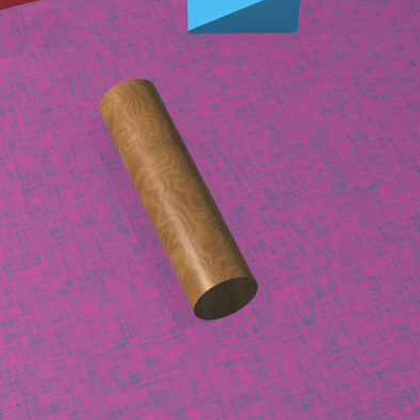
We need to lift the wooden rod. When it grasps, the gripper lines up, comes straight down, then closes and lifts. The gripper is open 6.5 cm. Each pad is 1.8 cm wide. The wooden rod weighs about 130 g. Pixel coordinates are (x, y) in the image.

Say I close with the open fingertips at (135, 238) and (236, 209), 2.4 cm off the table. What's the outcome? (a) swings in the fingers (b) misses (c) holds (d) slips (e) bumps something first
c
